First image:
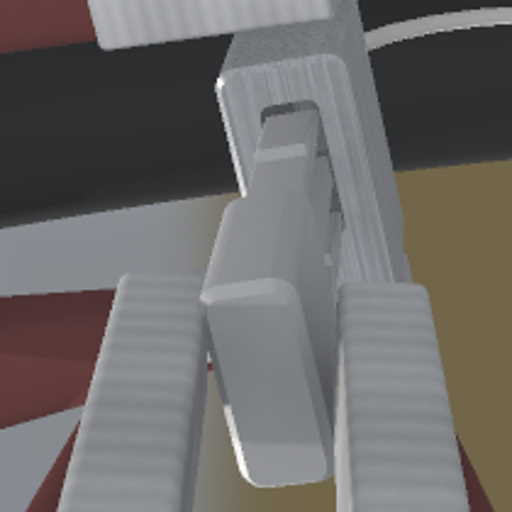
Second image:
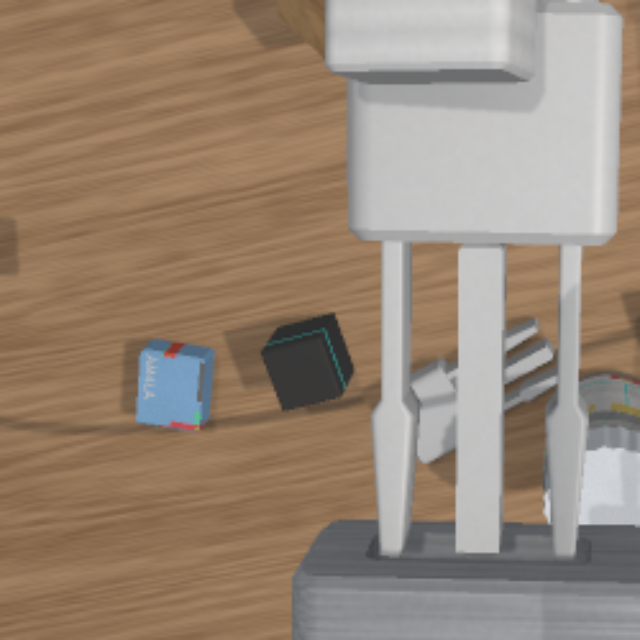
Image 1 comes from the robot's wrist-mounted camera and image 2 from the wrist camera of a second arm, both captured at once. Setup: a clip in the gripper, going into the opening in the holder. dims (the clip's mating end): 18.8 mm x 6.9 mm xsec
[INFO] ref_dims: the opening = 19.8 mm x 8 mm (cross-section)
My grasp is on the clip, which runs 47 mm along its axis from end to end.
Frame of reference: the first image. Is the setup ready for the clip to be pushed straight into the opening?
Yes. It's lined up and straight, so slide it straight in.

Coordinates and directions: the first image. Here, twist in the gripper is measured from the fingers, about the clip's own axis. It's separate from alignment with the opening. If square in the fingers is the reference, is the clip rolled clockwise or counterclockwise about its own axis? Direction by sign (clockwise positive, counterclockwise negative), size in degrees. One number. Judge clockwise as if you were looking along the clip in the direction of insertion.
-14
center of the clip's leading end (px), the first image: [304, 171]
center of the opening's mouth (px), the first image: [303, 171]
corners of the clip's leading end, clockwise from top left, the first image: [265, 117], [316, 108], [343, 223], [292, 231]
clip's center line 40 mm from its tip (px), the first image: [275, 347]
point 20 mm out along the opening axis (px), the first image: [290, 247]
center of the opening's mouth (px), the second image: [480, 548]
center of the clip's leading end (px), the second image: [479, 545]
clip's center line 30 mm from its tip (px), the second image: [484, 209]
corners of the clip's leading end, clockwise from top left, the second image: [390, 531], [573, 535], [574, 560], [379, 555]
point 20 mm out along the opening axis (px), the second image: [483, 326]
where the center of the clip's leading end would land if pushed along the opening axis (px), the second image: [479, 547]
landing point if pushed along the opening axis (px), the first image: [304, 170]
